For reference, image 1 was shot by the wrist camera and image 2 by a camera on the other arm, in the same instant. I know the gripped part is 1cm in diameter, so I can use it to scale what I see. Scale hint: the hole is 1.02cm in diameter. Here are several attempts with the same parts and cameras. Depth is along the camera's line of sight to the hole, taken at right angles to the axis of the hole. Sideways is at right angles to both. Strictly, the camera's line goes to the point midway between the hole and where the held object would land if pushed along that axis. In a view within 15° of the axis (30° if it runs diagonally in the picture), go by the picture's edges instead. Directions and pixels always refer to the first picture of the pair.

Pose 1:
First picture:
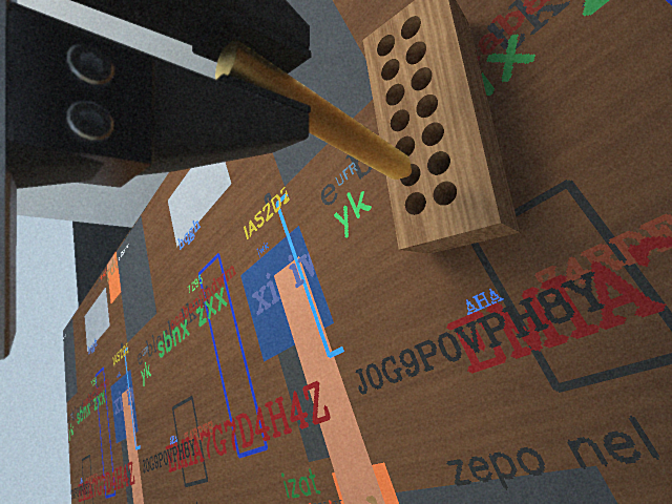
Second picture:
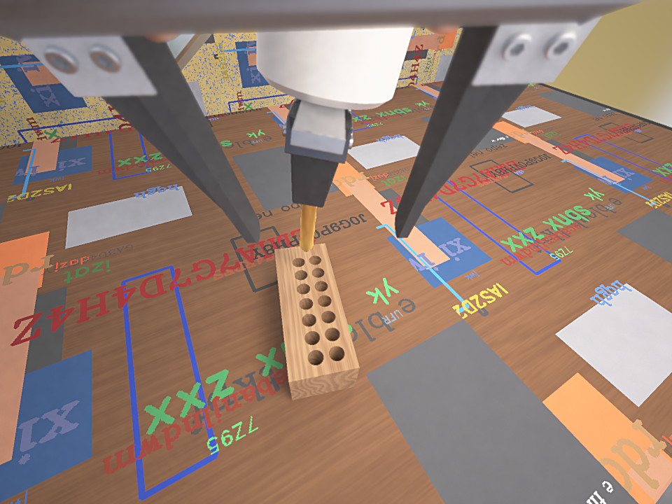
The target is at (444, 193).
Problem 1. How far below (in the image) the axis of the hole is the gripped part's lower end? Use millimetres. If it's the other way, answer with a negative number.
-1
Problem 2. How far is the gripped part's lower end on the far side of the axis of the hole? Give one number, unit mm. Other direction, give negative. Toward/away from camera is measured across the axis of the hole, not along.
+8
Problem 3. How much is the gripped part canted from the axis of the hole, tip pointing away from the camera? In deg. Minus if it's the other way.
-7
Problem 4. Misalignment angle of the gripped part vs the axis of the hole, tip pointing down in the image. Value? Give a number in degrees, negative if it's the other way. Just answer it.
+3

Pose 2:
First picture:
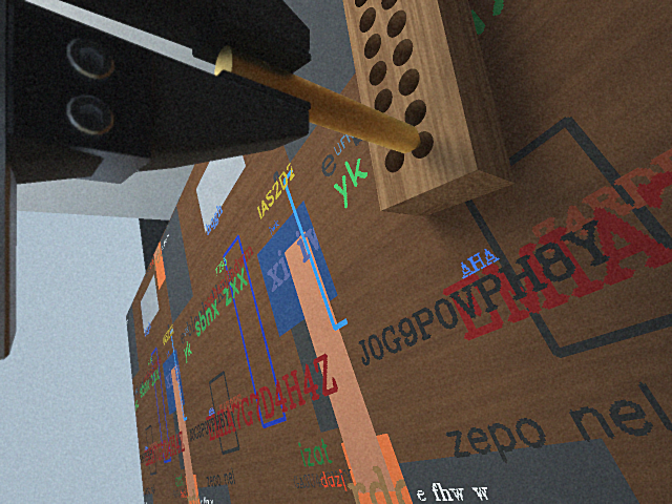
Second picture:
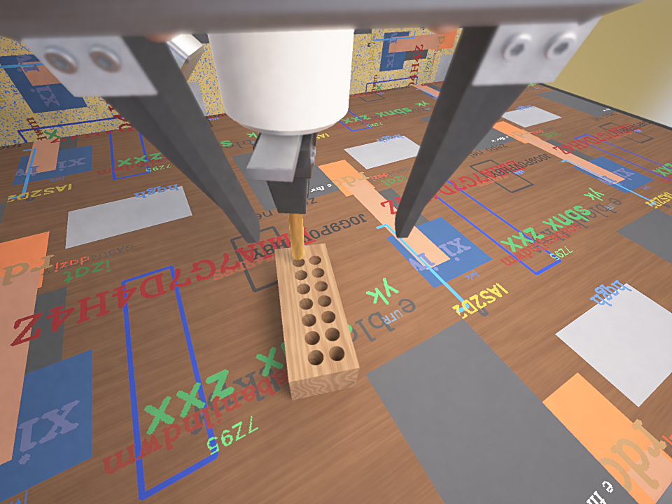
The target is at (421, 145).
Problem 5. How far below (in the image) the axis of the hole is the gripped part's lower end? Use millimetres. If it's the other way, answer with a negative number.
0
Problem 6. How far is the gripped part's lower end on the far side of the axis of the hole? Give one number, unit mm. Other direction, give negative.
0
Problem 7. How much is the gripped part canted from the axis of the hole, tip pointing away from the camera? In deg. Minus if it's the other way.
0
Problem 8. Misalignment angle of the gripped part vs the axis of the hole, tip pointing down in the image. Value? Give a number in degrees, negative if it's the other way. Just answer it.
0

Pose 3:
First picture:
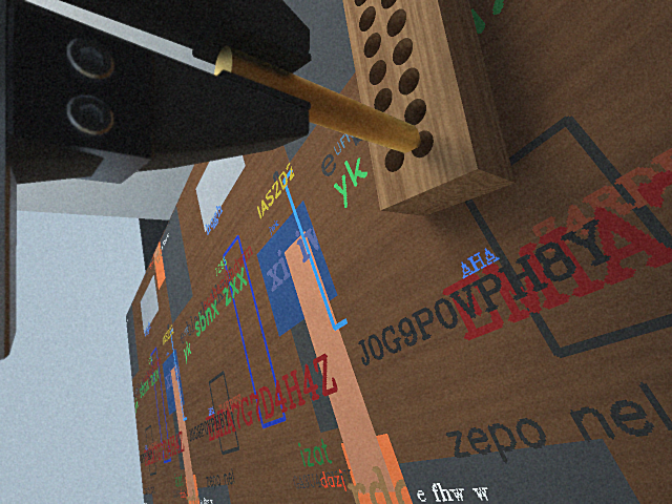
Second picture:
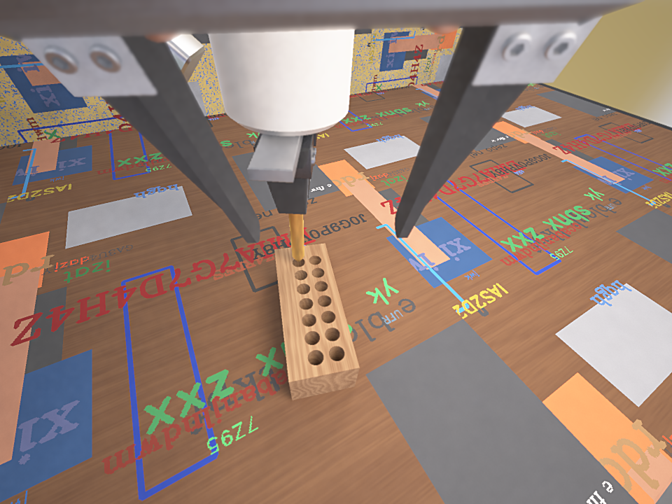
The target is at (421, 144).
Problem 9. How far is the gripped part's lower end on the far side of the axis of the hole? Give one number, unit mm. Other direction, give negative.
0
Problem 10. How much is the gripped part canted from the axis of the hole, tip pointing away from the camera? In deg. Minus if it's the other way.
0
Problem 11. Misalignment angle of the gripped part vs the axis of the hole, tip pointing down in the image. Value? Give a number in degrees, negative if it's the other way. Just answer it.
0

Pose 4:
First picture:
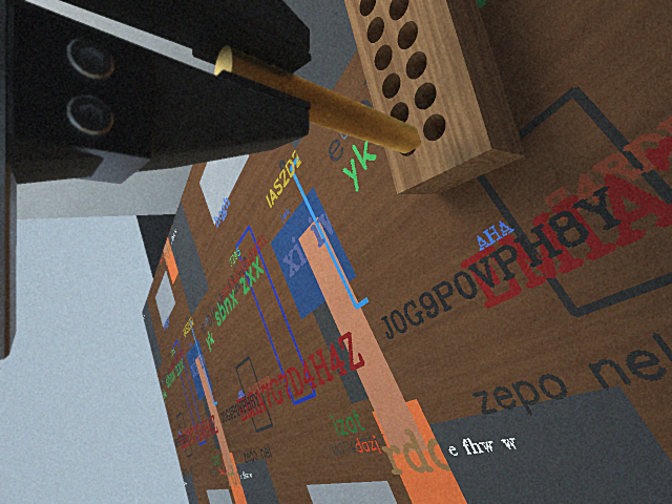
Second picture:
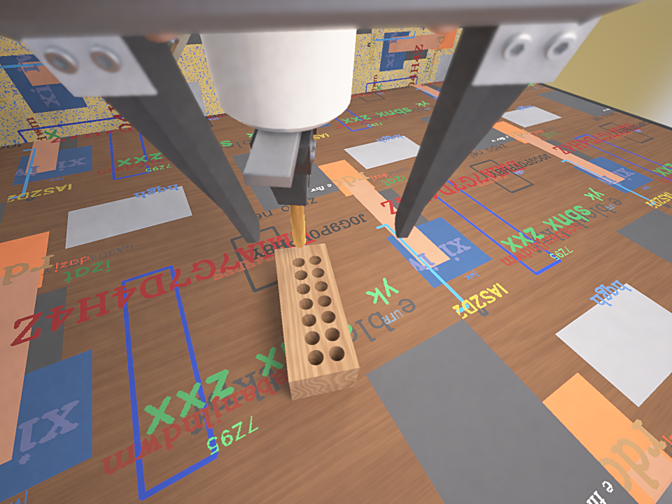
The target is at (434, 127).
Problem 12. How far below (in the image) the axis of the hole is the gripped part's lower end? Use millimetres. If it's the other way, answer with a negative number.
+7
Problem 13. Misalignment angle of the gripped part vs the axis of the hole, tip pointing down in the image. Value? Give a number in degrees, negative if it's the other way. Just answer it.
+6

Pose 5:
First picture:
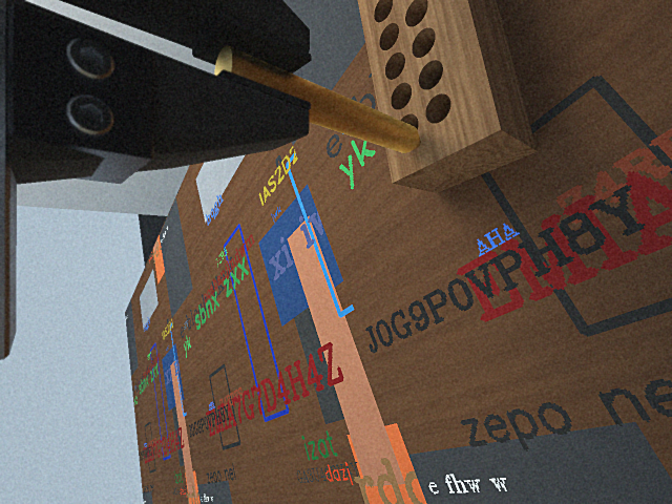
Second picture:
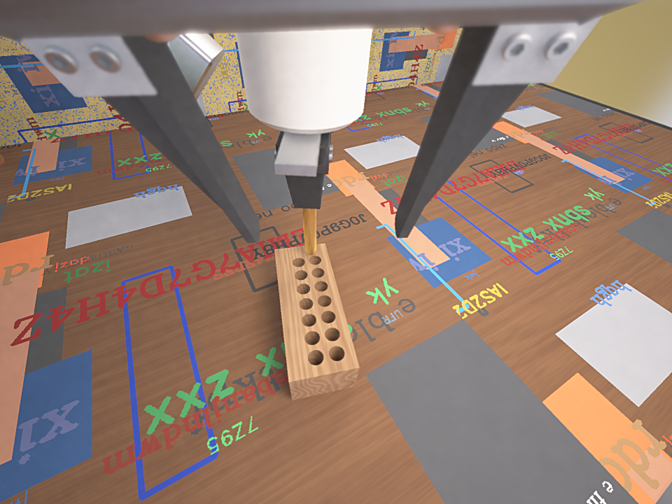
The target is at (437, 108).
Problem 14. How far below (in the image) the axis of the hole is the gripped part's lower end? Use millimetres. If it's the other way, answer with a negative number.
+13
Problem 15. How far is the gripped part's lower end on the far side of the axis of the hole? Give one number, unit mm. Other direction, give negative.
+2
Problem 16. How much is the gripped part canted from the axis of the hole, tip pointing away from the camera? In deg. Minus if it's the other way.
0
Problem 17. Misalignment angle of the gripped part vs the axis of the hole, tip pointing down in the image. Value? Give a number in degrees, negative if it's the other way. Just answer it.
0
